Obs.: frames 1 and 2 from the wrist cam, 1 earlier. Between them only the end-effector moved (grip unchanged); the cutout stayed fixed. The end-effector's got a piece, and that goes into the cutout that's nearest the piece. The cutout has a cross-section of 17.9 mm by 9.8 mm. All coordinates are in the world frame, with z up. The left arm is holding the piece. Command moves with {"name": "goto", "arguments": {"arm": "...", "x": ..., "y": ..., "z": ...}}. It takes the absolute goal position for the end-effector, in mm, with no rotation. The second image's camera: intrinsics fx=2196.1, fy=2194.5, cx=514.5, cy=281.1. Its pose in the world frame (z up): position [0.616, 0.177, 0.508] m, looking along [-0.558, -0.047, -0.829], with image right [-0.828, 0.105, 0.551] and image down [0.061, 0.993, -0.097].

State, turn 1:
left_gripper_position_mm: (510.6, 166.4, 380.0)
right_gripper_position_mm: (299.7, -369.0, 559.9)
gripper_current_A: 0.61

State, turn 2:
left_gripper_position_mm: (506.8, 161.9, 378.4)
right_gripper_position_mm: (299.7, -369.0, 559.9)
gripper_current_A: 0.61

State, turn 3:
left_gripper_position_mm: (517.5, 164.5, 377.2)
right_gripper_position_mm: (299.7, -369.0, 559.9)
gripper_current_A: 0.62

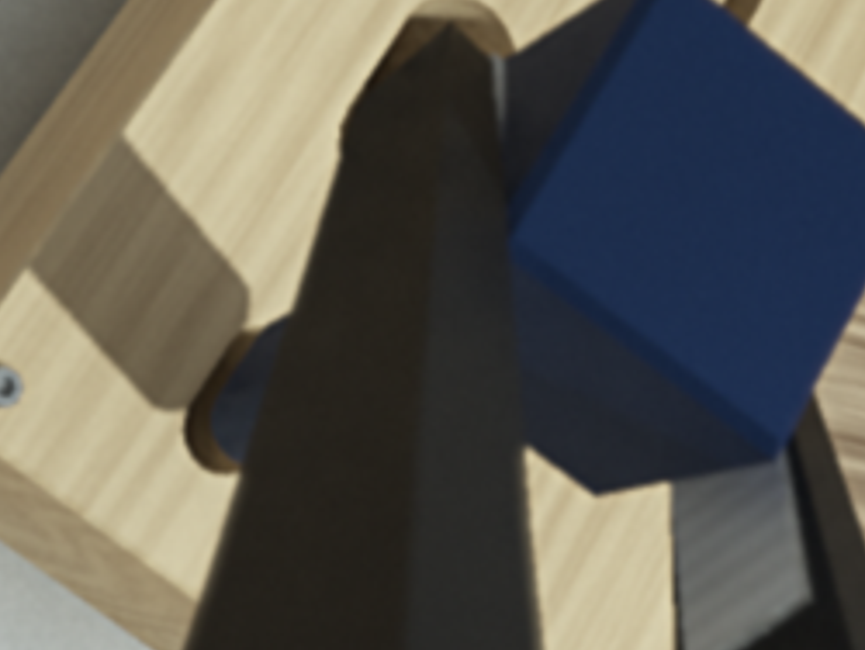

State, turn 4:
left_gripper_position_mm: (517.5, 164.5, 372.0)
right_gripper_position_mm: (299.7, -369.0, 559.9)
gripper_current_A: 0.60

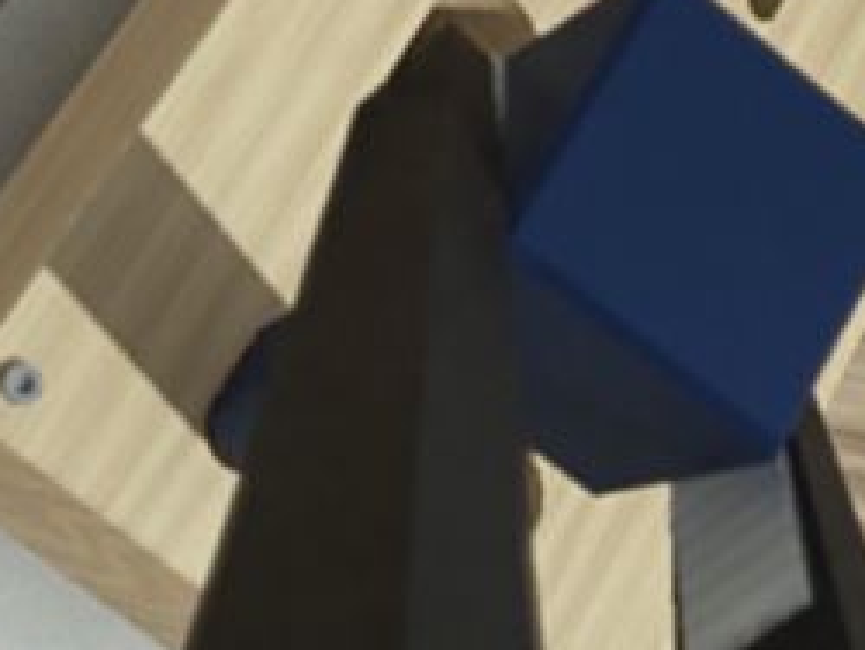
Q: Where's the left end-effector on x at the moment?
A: 517.5
